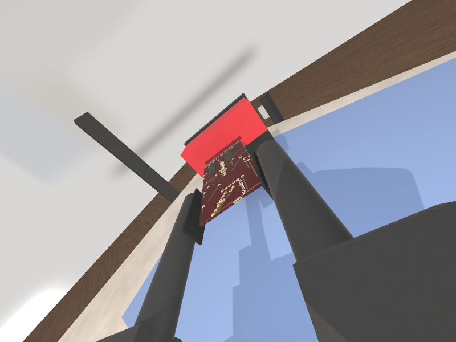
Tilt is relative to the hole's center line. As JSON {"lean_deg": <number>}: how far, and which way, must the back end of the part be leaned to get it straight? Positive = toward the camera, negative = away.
{"lean_deg": -2}

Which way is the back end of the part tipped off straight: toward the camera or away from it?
The back end is tipped toward the camera.

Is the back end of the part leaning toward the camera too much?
Yes

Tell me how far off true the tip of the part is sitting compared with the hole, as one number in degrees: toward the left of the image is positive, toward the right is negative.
4°
